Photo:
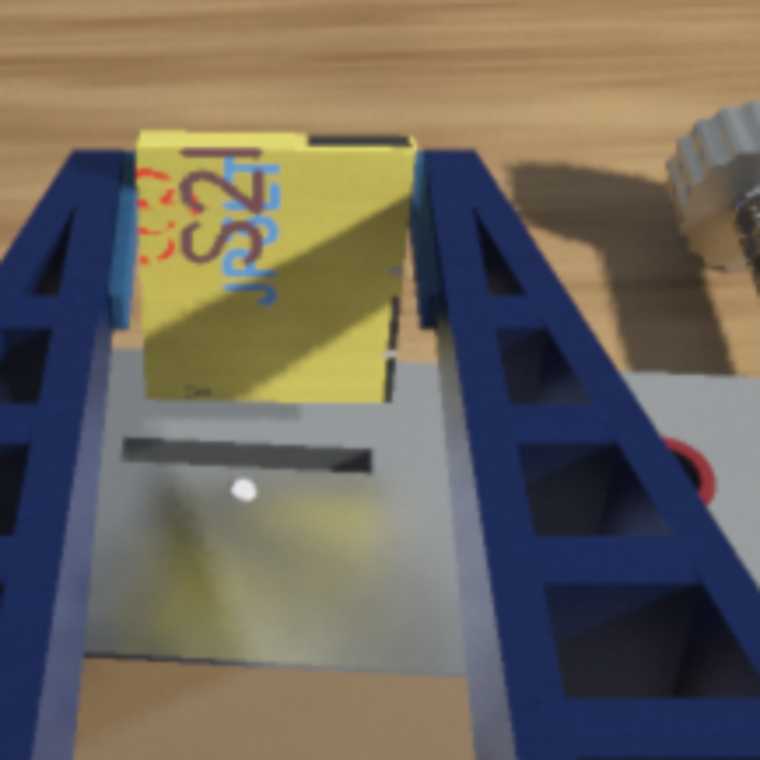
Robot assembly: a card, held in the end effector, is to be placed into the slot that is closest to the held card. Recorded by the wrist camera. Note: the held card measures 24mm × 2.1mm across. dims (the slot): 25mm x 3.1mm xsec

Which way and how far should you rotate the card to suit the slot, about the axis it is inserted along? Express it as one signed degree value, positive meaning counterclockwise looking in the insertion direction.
-3°

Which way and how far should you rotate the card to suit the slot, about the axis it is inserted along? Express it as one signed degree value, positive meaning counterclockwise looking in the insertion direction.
-3°

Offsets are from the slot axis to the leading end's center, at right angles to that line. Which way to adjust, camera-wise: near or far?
Near.

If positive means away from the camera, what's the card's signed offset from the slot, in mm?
+2 mm

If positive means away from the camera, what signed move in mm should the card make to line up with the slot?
-2 mm

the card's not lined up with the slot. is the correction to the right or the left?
to the left

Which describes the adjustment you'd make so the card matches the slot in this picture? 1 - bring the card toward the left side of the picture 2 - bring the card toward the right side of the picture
1
